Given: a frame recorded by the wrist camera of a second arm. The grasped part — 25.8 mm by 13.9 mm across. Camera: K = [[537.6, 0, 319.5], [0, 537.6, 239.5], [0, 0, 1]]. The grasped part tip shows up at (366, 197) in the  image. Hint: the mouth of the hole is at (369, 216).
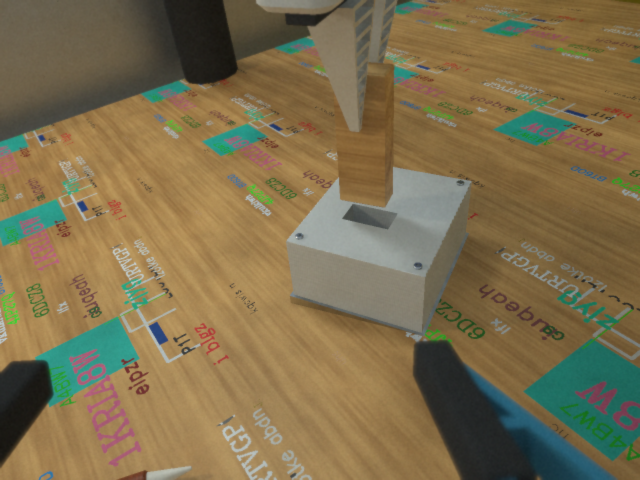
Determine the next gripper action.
Twist the grasped part 3.2° clockwise, as seen from its rear end. Shift the grasped part 2 mm right and 1 mm toward the camera. Then push it straight in.

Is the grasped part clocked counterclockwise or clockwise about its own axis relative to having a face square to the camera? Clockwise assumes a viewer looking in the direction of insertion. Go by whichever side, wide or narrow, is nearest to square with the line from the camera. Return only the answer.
Clockwise

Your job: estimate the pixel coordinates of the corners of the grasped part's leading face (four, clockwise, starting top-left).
(350, 188), (390, 195), (384, 207), (342, 200)

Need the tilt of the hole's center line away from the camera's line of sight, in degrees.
53.6°

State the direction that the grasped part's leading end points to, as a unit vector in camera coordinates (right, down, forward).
[0.08, 0.78, 0.62]

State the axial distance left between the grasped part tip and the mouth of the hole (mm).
12 mm

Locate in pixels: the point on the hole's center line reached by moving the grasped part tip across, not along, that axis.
(369, 198)

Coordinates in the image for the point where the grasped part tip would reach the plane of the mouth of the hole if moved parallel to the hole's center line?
(367, 215)

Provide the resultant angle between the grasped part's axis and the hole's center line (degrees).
0.0°
